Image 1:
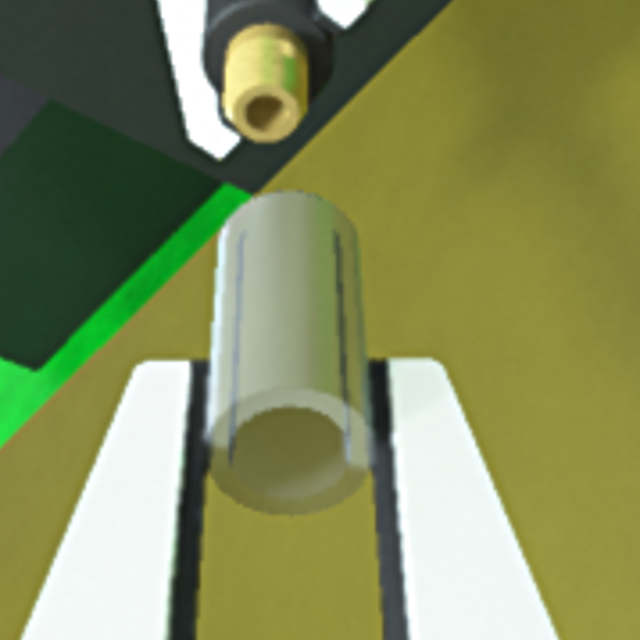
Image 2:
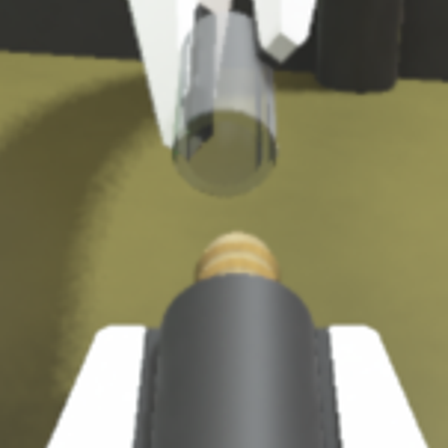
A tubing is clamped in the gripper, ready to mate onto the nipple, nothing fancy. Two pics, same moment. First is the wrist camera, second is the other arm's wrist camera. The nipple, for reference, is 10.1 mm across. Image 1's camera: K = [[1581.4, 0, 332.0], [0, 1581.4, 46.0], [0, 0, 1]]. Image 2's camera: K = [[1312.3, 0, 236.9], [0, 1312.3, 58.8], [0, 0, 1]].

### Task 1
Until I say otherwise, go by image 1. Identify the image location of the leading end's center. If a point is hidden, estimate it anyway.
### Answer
(289, 248)
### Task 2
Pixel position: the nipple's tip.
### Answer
(265, 113)
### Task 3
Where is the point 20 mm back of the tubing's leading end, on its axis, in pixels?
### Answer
(289, 376)
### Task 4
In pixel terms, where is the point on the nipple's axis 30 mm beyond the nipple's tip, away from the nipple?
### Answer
(261, 265)
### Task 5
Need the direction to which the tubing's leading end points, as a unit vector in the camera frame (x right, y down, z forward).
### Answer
[-0.02, -0.48, 0.88]
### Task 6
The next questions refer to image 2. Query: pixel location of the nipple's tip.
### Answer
(237, 260)
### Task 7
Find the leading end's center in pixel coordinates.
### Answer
(224, 154)
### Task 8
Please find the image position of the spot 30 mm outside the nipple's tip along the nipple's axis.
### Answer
(237, 130)
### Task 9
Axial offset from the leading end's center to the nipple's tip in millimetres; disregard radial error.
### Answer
27 mm
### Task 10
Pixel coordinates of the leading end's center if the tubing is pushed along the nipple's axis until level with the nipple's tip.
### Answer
(222, 274)
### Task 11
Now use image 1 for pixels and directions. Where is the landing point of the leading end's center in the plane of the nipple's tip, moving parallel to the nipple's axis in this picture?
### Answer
(289, 113)
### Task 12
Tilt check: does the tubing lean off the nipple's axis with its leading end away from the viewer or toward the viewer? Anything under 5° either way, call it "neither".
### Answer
neither
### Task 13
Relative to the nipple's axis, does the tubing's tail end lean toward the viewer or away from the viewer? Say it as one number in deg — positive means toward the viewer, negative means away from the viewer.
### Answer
0
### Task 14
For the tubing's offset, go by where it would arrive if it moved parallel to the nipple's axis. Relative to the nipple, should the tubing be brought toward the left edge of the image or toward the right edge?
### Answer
It should be brought toward the left edge.
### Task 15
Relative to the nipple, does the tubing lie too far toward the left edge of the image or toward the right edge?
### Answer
It lies too far toward the right edge.
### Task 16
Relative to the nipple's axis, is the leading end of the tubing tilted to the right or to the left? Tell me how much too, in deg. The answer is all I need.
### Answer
0°
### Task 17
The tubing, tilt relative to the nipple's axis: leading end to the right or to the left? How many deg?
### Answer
0°
